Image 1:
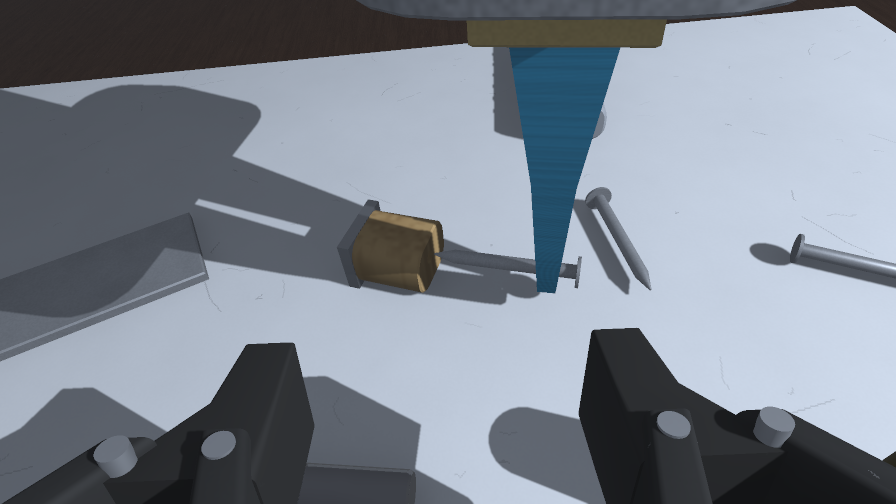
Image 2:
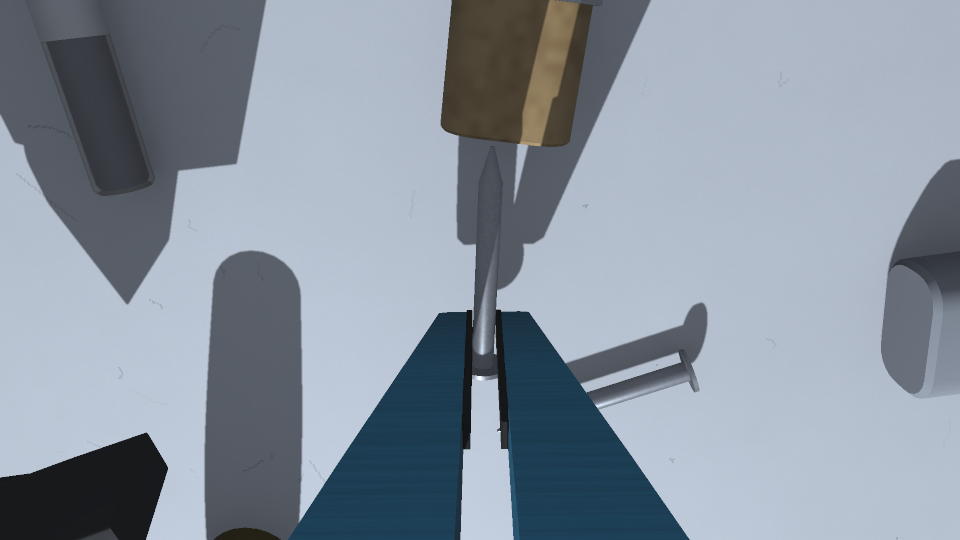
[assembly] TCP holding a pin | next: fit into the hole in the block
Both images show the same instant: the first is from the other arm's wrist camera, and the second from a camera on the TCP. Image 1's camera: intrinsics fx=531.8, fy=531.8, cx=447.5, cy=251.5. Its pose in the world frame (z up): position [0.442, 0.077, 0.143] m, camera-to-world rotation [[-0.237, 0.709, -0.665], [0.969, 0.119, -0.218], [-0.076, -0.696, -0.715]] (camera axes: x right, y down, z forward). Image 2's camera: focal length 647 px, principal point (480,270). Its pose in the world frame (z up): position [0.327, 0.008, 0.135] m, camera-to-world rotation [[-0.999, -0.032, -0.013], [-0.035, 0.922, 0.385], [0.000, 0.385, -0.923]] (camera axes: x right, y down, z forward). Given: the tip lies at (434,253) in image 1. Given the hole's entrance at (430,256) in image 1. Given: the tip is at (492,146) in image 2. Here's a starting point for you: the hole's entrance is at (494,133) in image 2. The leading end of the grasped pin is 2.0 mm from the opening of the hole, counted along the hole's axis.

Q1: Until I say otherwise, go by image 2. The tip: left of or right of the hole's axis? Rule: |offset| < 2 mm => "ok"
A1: ok
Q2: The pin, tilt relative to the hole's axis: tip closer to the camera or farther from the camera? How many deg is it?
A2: 0°
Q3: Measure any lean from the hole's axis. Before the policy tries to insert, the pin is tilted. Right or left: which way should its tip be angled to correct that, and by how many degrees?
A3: Right, 4 degrees
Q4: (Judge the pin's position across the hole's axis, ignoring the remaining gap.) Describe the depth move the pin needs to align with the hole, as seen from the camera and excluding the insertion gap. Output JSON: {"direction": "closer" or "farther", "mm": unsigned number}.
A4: {"direction": "farther", "mm": 2.1}
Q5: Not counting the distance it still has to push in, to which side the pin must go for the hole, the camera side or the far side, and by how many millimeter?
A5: To the far side, 2.1 mm.
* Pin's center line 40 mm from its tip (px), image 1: (554,269)
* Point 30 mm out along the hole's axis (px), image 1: (515,273)
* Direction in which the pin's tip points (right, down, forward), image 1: [-0.97, -0.12, 0.22]
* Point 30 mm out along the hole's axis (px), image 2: (476,278)
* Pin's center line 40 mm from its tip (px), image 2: (483,334)
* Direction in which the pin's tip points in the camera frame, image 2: [0.04, -0.92, -0.39]
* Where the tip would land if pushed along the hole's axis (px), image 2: (493,135)
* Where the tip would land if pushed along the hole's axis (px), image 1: (429,252)
